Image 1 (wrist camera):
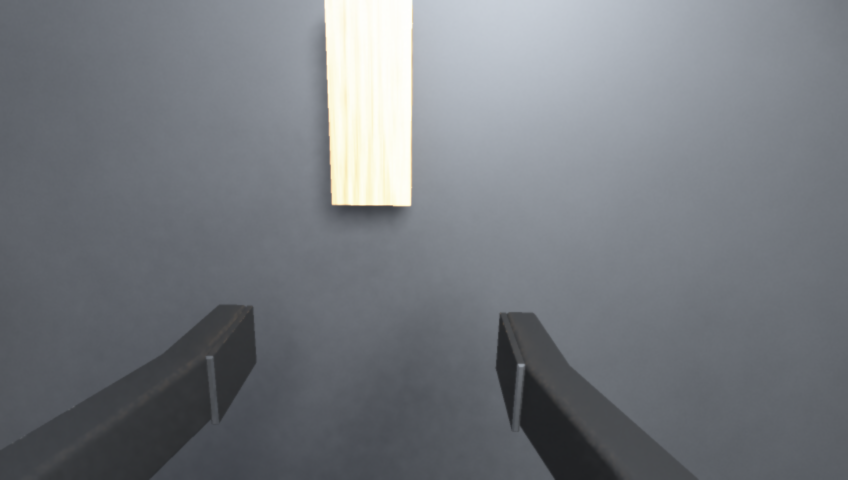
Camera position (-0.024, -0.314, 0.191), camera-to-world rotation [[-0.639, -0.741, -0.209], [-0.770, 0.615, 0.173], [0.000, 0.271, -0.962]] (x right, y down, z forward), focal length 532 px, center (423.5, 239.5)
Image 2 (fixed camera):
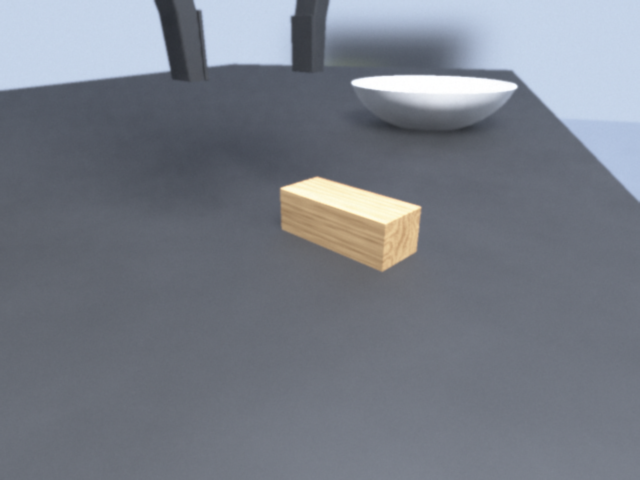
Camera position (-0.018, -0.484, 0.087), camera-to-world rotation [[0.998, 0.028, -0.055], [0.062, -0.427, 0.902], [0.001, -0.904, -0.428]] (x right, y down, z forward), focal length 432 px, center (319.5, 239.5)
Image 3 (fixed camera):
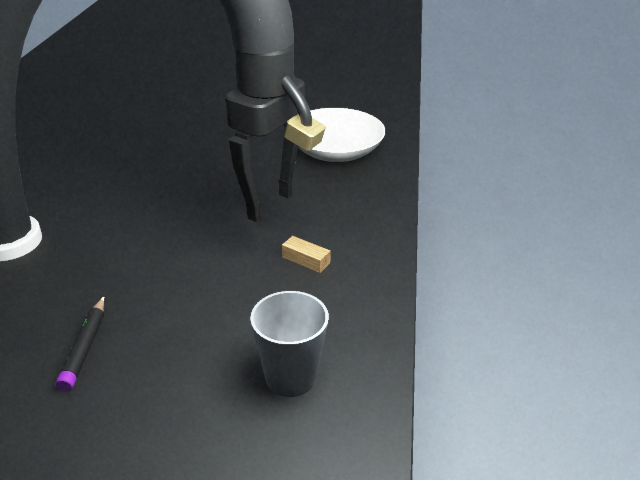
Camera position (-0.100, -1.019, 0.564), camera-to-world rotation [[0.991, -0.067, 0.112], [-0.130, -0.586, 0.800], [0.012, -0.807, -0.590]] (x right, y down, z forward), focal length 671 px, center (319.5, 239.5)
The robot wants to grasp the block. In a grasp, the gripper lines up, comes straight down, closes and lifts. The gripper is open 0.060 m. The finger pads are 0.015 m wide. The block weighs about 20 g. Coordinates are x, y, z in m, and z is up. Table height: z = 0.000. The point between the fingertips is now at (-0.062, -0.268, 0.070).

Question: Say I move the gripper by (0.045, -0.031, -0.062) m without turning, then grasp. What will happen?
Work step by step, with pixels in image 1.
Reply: Open fingertips: (283, 101) and (464, 106)
Their height above the table: 0.009 m
Way in: clear.
The fingers overlap it by 0.012 m from their tips.
Width at the pads: 0.025 m
Once gripped, the pads press on it head-on.
Weight: about 20 g
Center of mass: (372, 105), 0.001 m horizontally from the middle of where it's gripped
The pads can hold that.
Answer: It's held firmly, and lifts cleanly.

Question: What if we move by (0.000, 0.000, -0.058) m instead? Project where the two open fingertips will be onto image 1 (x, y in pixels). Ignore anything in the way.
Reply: (305, 261) and (475, 266)

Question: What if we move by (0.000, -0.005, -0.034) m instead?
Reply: (301, 275) and (496, 280)

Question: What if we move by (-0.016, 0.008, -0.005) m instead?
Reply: (282, 385) and (508, 391)

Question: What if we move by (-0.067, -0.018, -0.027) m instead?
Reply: (471, 412) and (659, 417)
